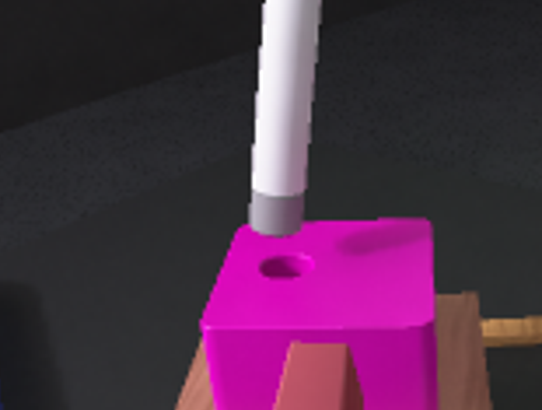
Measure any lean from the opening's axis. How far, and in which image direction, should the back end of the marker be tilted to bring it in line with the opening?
9° to the left
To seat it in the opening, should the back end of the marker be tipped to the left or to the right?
left
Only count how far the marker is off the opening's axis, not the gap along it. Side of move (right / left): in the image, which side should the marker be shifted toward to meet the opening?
Right
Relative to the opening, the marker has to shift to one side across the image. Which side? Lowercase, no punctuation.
right
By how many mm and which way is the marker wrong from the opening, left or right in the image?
2.1 mm left
